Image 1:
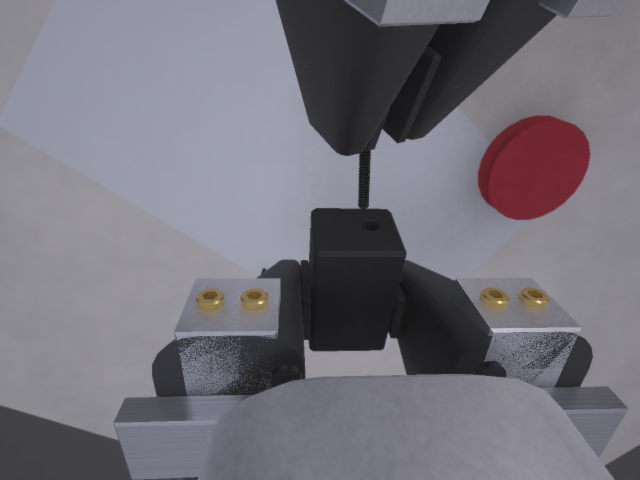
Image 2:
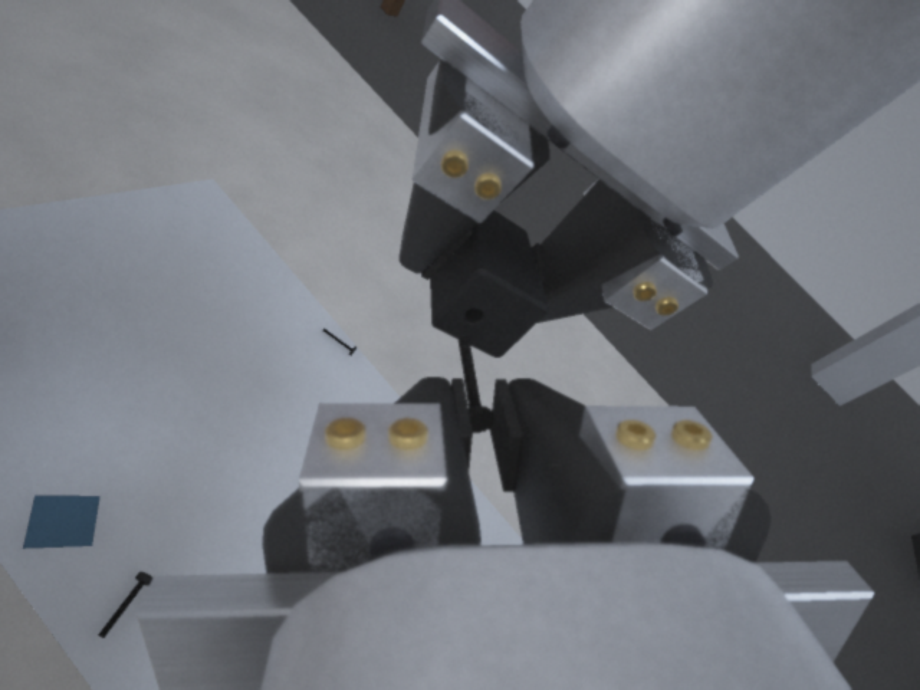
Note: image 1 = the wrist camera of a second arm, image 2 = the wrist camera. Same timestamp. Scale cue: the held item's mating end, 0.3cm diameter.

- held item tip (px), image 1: (363, 206)
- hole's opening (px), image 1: (370, 224)
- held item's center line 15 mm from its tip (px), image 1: (365, 153)
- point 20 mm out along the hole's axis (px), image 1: (381, 151)
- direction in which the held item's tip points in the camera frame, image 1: [0.04, 0.82, 0.58]
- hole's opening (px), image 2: (473, 316)
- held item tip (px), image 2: (463, 339)
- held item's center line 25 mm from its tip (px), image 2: (477, 422)
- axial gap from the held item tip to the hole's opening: 1.9 mm
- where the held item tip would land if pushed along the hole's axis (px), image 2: (463, 334)
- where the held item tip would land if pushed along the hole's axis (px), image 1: (362, 212)
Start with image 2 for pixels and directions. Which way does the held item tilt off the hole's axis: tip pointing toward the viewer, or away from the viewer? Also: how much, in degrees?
toward, 4 deg
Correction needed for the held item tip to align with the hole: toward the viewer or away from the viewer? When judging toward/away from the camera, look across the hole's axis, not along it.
toward
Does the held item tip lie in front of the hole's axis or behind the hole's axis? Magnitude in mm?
behind, 5.3 mm
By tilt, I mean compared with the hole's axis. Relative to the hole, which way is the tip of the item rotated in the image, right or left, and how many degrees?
Left, 3 degrees
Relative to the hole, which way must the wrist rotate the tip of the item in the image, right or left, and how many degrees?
Right, 3 degrees
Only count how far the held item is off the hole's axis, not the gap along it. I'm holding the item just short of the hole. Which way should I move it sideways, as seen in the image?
Right.
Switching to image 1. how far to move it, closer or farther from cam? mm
closer, 5.5 mm
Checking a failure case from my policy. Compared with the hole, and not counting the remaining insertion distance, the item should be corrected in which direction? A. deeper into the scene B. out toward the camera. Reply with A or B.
B
